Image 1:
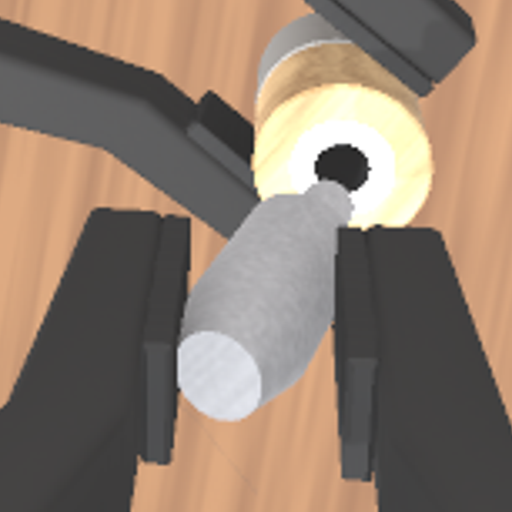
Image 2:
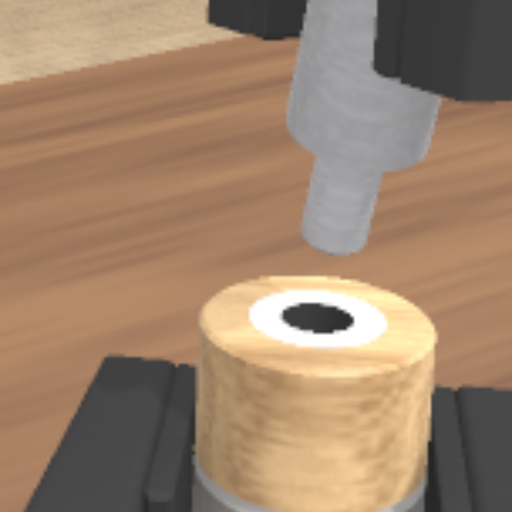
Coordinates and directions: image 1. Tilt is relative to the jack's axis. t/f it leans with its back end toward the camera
true
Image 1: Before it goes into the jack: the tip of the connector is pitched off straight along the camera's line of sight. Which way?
Away from the lens
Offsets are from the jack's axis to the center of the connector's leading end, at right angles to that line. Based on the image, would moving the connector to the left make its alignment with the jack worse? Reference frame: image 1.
Yes
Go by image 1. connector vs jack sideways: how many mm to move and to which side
1.6 mm, right
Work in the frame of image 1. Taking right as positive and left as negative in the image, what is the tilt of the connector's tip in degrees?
17°
